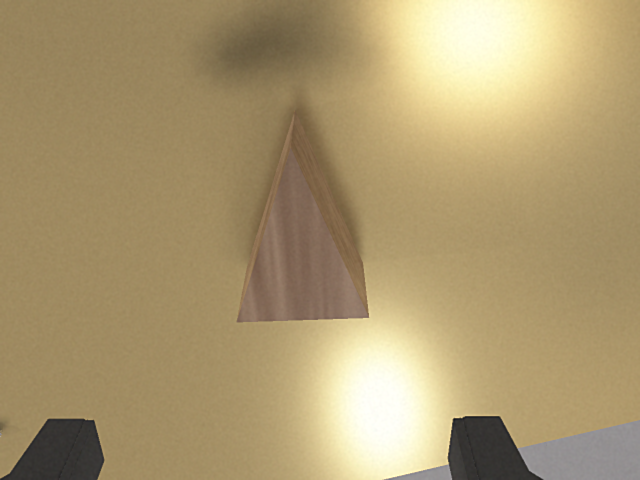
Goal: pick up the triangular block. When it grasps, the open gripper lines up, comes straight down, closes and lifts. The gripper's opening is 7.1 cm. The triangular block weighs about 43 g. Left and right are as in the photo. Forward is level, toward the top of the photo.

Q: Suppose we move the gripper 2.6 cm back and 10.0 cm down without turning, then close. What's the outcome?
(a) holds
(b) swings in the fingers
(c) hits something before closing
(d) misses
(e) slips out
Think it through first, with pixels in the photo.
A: Open fingertips: (198, 277) and (393, 276)
Their height above the table: 4.2 cm
Way in: clear.
Between the pads: nothing. They close 0.2 cm short of it.
Answer: d

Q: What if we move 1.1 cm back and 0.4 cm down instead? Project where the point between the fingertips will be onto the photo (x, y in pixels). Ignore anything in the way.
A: (277, 461)

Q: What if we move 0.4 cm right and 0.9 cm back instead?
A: (294, 469)

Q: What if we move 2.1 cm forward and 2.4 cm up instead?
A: (259, 463)

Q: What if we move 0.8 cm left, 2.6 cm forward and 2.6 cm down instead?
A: (242, 262)

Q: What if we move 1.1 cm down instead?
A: (278, 399)
